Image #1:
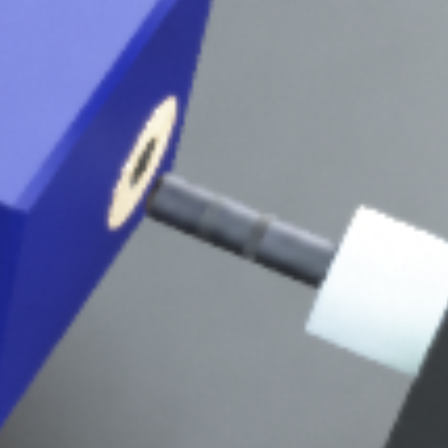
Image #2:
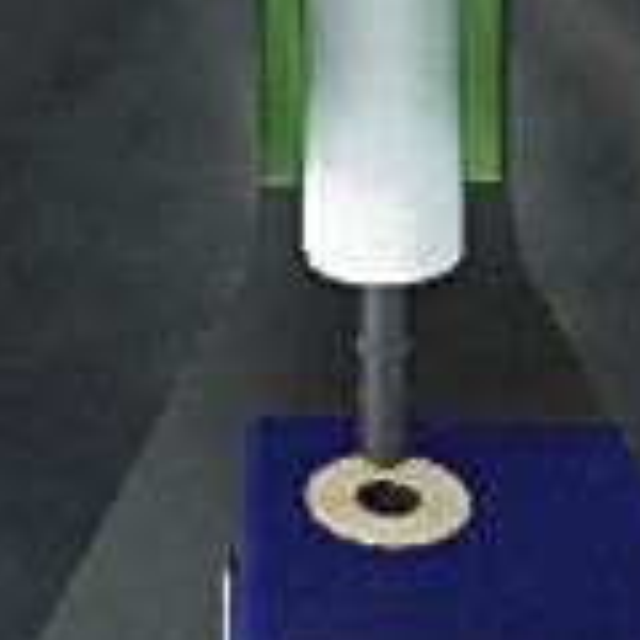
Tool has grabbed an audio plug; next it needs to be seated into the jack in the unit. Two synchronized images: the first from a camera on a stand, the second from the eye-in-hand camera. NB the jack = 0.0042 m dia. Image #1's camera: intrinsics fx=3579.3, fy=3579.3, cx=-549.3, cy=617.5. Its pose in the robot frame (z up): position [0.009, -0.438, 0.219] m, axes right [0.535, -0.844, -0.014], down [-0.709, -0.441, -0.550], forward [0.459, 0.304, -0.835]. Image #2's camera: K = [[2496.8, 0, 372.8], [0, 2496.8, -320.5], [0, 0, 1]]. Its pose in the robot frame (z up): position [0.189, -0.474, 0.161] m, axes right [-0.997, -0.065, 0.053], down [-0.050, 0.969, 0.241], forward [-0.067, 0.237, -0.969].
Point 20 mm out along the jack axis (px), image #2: [410, 201]
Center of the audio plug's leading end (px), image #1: [151, 192]
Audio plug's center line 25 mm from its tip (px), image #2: [383, 80]
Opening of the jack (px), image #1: [142, 162]
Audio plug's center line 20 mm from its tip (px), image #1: [413, 303]

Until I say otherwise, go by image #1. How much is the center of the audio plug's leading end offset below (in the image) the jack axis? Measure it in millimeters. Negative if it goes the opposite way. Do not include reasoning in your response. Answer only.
+2
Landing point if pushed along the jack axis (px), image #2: [385, 476]
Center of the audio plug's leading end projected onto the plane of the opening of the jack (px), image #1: [137, 186]
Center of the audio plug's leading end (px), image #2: [386, 459]
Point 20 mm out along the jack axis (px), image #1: [402, 278]
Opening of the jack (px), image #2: [388, 499]

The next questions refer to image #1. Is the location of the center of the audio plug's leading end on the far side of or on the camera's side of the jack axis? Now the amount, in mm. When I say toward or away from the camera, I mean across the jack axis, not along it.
Far side, 2 mm

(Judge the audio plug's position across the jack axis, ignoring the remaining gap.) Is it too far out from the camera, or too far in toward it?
Too far out from the camera, 2 mm.

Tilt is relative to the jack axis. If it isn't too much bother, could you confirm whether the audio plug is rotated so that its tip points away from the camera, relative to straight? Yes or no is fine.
No

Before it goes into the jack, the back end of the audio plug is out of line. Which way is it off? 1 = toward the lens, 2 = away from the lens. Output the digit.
2
